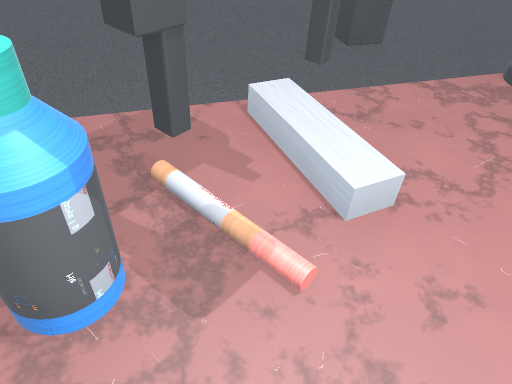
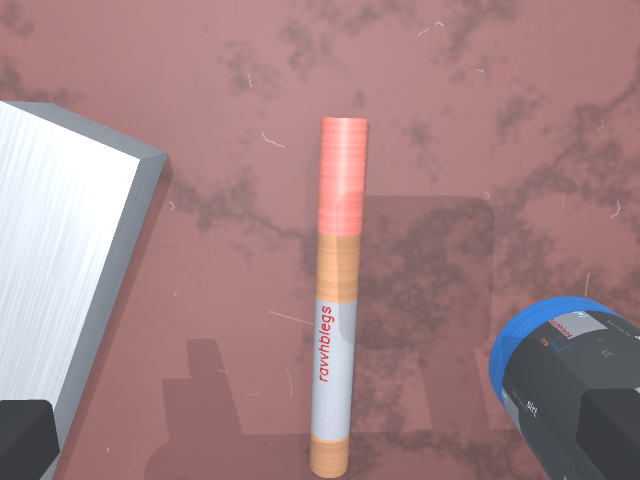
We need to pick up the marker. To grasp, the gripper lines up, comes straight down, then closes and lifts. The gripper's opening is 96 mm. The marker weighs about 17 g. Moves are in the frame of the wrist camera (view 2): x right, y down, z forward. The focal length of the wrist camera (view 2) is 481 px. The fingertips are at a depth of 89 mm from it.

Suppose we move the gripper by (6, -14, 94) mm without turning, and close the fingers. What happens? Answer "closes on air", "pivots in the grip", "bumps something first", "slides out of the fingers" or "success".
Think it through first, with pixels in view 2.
Open fingertips: (208, 292) and (461, 288)
Their height above the table: 7 mm
Way in: clear.
The fingers overlap it by 9 mm from their tips.
Width at the pads: 15 mm
Once gripped, the pads press on it head-on.
Weight: about 17 g
Center of mass: (335, 306), 6 mm horizontally from the middle of where it's gripped
The pads can hold that.
Answer: success
